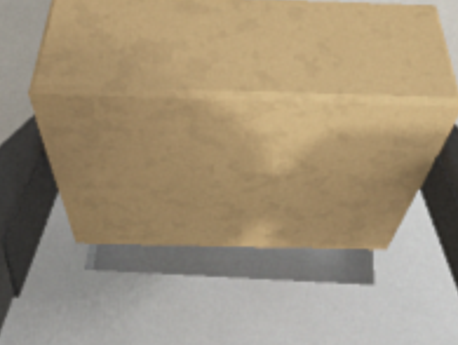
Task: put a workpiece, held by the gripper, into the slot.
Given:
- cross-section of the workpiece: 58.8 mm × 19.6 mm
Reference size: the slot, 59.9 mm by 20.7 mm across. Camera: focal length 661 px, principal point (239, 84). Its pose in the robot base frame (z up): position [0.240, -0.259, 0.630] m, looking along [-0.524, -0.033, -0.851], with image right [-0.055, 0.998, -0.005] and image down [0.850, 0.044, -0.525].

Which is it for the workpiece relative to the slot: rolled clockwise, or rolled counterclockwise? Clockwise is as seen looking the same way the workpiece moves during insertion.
counterclockwise
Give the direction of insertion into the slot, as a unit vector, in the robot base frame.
[0.00, 0.00, -1.00]
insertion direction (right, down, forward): [0.01, 0.52, 0.85]
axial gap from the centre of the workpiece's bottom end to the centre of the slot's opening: 12.3 mm
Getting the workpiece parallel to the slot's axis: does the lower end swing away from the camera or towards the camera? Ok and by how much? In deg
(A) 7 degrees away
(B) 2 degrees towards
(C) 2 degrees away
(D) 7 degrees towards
A
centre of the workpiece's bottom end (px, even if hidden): (232, 202)
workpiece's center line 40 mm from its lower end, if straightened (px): (229, 101)
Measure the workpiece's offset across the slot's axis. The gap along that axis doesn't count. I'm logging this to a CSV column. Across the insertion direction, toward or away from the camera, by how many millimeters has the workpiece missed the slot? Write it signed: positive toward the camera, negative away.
-1.2
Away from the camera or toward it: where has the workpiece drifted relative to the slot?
Away from it
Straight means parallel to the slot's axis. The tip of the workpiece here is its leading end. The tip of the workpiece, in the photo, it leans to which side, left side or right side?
left
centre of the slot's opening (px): (231, 229)
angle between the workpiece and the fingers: 68 degrees
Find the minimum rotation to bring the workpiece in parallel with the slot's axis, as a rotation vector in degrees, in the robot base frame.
[3, 7, 0]
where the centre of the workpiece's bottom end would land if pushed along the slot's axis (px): (233, 223)
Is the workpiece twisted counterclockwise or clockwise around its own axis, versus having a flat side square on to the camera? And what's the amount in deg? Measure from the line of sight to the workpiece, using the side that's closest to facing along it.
counterclockwise, 5 degrees
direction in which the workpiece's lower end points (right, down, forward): [-0.05, 0.62, 0.78]
